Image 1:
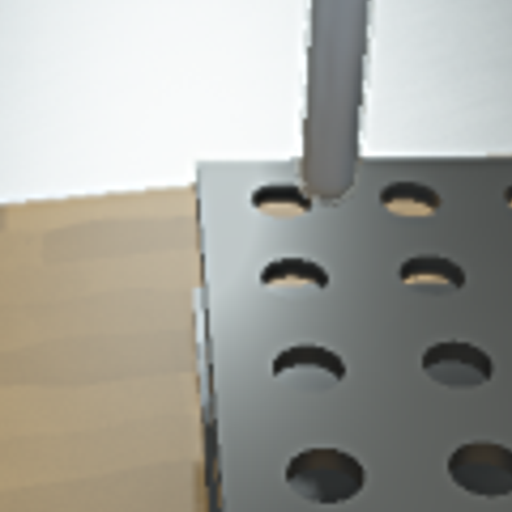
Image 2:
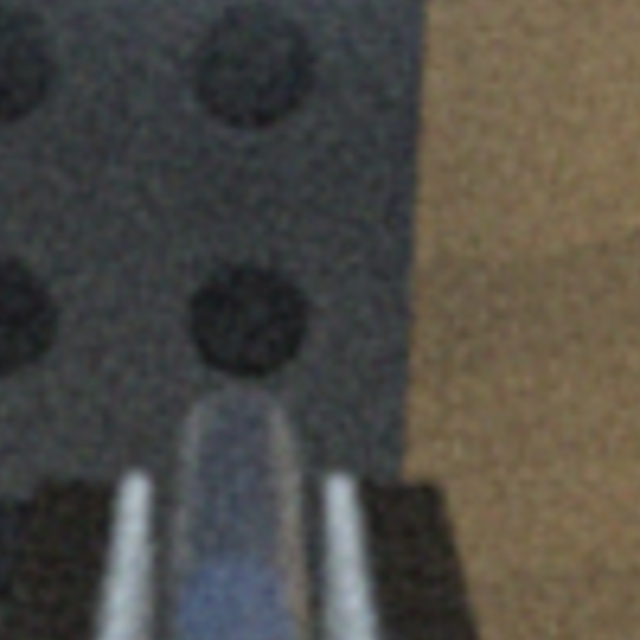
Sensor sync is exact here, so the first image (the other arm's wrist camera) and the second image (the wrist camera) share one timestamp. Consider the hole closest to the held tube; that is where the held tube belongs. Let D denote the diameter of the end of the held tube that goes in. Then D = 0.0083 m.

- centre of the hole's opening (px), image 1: x=308, y=368
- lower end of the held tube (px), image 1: x=326, y=201
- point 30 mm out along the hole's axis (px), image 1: x=320, y=194
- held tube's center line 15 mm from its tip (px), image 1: x=333, y=102
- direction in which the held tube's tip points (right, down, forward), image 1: [-0.04, 0.77, 0.64]
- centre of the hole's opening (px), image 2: x=248, y=321
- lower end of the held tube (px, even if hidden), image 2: x=237, y=428
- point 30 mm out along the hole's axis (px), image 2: x=249, y=427
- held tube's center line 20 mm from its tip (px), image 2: x=236, y=522
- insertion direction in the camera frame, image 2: [0.03, -0.36, 0.93]
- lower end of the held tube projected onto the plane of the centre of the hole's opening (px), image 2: x=237, y=327
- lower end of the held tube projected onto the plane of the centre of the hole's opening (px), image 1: x=314, y=365
